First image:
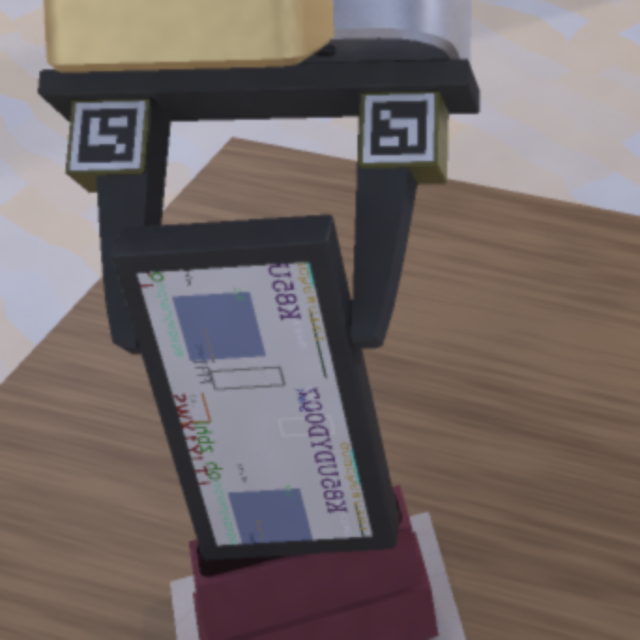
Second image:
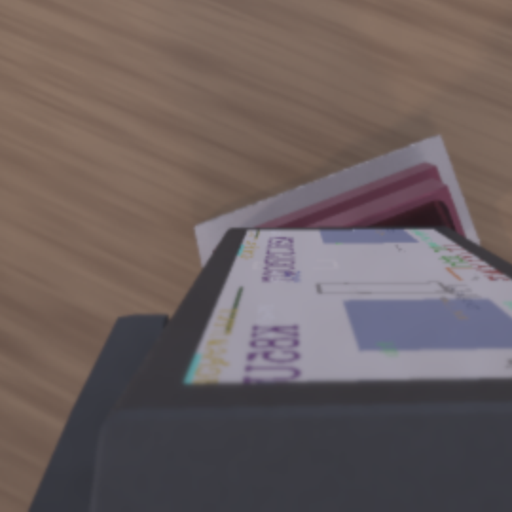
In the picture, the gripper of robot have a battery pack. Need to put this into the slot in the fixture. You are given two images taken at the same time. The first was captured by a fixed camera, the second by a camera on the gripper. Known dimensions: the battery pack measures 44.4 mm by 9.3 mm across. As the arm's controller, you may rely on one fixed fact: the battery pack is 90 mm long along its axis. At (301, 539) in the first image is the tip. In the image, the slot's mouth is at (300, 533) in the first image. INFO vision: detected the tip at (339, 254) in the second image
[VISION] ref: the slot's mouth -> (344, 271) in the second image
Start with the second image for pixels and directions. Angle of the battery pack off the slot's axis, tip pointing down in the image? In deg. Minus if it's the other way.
1

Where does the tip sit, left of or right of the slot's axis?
Left

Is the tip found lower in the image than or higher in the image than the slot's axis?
Higher

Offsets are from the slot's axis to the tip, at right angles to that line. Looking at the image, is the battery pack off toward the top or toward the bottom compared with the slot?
It's off toward the top of the image.

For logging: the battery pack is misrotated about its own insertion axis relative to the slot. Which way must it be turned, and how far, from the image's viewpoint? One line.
counterclockwise 18 degrees

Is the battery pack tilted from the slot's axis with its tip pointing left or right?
Left

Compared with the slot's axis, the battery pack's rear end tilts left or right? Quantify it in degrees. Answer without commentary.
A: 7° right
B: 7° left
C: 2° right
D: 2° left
C
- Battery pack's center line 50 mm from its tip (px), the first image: (259, 378)
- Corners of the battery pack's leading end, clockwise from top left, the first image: (211, 531), (398, 520), (394, 548), (203, 560)
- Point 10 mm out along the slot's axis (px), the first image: (293, 502)
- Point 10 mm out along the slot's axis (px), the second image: (347, 283)
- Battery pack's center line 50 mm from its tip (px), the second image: (370, 326)
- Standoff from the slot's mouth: 1.0 mm
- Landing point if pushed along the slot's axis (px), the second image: (339, 254)
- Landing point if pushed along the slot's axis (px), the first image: (302, 542)
